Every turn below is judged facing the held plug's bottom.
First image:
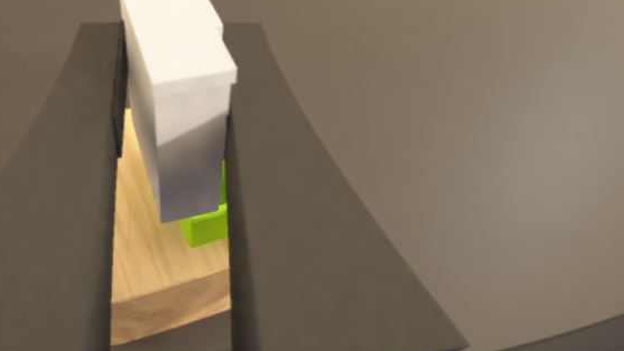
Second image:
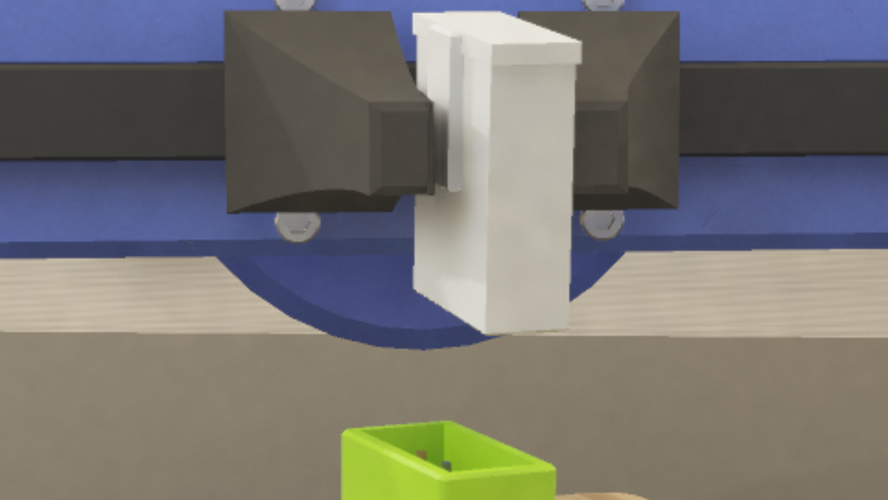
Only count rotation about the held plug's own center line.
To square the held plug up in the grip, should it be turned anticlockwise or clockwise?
anticlockwise
